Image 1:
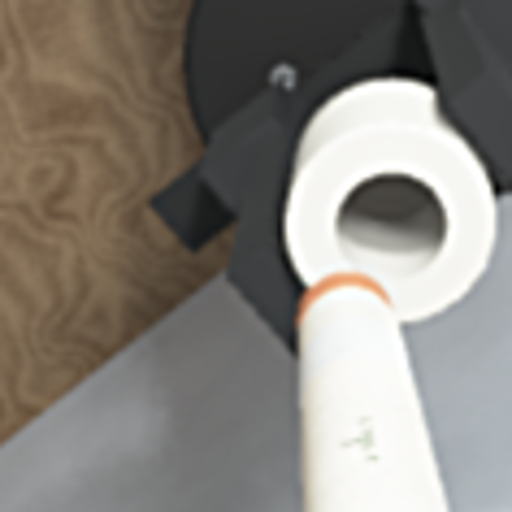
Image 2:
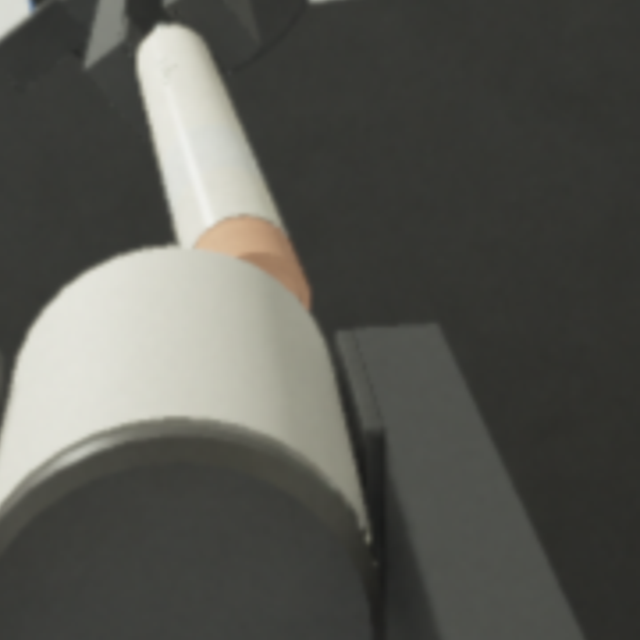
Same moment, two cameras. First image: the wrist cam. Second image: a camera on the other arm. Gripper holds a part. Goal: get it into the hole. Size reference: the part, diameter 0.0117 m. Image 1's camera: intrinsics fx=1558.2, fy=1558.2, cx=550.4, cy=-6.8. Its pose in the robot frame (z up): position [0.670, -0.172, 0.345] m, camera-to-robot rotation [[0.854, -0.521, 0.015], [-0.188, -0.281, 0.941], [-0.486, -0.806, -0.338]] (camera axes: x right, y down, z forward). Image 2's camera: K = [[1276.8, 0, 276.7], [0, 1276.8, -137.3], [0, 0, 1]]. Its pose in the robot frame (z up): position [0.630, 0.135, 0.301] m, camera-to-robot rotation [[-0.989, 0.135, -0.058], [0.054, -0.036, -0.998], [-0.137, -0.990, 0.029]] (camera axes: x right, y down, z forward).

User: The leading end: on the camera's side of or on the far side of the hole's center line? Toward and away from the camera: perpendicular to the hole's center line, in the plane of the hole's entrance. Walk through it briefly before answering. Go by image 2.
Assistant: Image 2: leading end at [255, 310], hole at [174, 399]
Image 1: leading end at [345, 315], hole at [391, 226]
Let g be the gap along the axis, d the offset away from image 2's camera, and s the offset to the right in image 2
s ≈ 8.1 mm
In image 2 it looks 8.2 mm out along the axis: 0.49 g - 0.87 d + 0.06 s = 8.2
In image 1 it looks 10.6 mm out along the axis: 0.3 g + 0.79 d + 0.53 s = 10.6
Solving: g = 17.9 mm, d = 1.2 mm
So: far side

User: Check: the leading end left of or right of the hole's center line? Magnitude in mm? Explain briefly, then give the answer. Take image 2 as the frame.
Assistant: Leading end at [255, 310], hole at [174, 399]
Gap along the axis ≈ 17.9 mm
Pushed straight in, it lands at [267, 403]
Its miss has a component of 92.0 px right
Scale that way ≈ 11.37 px/mm
Offset = 92.0 / 11.37 = 8.1 mm
So: 8.1 mm right

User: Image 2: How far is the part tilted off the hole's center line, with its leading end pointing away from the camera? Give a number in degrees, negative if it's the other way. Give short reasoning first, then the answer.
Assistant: Leading end at [255, 310]
50 mm back along its center line: [197, 132]
If it were straight, that would be at [235, 147]
The difference has a component of 18.3 px towards the camera
At about 6.88 px/mm, that's 18.3 / 6.88 = 2.7 mm
Its tail end leans asin(2.7 / 50) = 3° that way, so its leading end points away from the camera
So: 3

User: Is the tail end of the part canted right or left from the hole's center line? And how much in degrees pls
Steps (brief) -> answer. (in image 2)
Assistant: Leading end at [255, 310]
50 mm back along its center line: [197, 132]
If it were straight, that would be at [235, 147]
The difference has a component of 37.6 px left
At about 7.12 px/mm, that's 37.6 / 7.12 = 5.3 mm
Its tail end leans asin(5.3 / 50) = 6° that way, so its leading end points right
So: 6° left

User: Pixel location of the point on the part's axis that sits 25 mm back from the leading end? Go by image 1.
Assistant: [354, 374]

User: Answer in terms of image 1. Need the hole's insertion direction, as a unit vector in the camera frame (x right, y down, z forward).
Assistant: [-0.11, -0.16, 0.98]

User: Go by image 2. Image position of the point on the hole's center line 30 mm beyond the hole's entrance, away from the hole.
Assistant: [176, 256]

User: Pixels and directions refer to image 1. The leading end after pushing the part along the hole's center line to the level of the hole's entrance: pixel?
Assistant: [347, 267]
